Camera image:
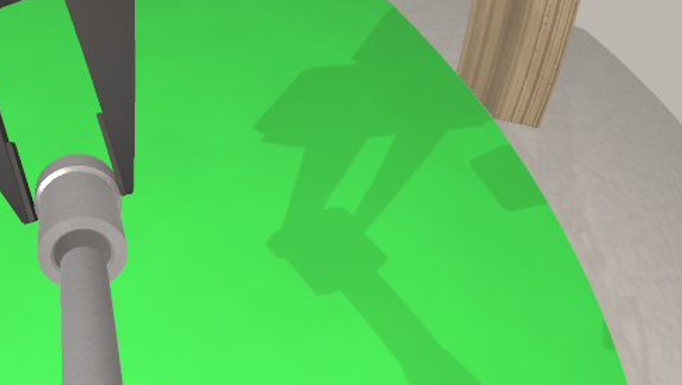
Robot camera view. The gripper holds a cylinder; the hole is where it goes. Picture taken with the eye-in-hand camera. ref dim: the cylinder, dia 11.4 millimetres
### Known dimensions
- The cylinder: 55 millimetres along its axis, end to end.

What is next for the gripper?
It's lined up and straight, so slide it straight in.
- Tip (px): x=83, y=265
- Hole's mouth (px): x=82, y=255
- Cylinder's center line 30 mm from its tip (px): x=90, y=358
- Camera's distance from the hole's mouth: 12.2 cm
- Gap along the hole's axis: 0.0043 m
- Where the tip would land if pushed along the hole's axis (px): x=82, y=255
